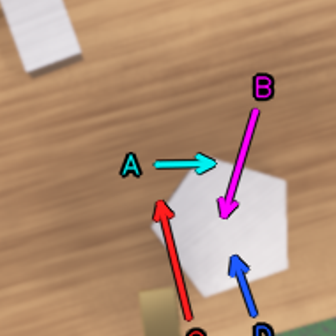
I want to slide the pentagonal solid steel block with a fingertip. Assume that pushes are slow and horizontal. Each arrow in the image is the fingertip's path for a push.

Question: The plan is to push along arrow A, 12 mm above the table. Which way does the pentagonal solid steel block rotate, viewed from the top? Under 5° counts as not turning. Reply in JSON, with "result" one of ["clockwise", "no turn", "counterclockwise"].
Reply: {"result": "clockwise"}
